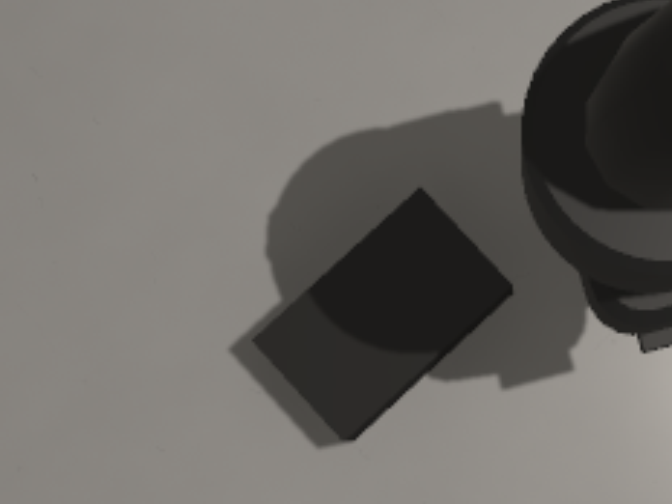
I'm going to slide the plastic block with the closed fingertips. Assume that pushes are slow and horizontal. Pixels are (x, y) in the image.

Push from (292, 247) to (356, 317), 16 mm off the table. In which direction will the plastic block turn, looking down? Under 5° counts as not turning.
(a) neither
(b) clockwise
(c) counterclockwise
c
